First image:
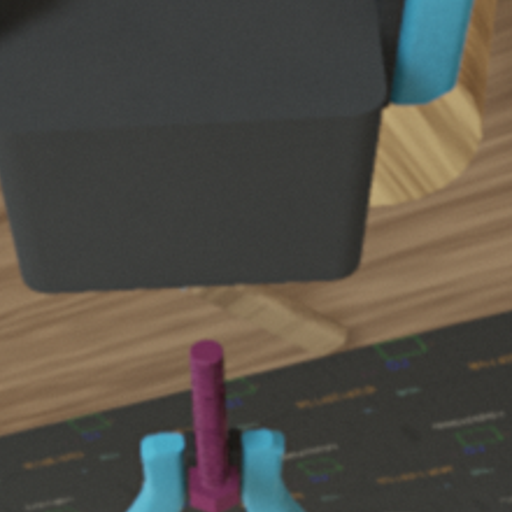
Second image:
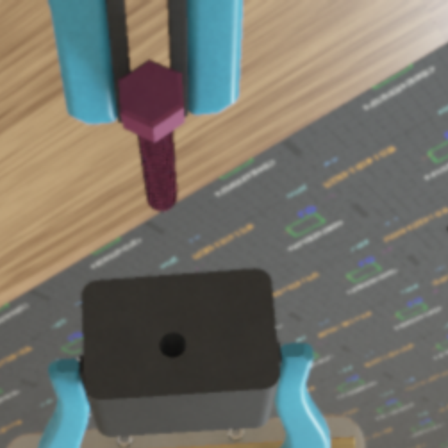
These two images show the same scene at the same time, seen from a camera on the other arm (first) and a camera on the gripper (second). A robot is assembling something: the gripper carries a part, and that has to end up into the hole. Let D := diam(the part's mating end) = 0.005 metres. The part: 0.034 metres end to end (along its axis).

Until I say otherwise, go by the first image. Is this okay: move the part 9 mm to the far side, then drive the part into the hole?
No. That move goes the wrong way. Swing the part's tail end 9 deg to the far side, pivoting on its leading end. Shift the part 9 mm to the near side. Then slide it straight in.
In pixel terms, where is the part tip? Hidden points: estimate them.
(206, 350)
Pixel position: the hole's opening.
(199, 213)
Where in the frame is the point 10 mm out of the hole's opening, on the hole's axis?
(201, 270)
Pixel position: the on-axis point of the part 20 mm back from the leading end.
(211, 441)
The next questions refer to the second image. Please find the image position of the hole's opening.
(172, 345)
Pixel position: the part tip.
(162, 197)
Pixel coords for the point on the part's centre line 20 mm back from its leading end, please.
(156, 140)
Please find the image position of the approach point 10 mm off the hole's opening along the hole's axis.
(171, 323)
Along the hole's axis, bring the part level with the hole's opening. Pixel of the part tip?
(167, 303)
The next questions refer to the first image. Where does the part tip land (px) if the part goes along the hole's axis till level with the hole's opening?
(201, 152)
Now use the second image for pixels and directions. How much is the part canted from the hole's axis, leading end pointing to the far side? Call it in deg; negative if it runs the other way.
+9
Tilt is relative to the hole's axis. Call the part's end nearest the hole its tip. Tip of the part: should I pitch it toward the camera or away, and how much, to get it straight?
Toward, 9°
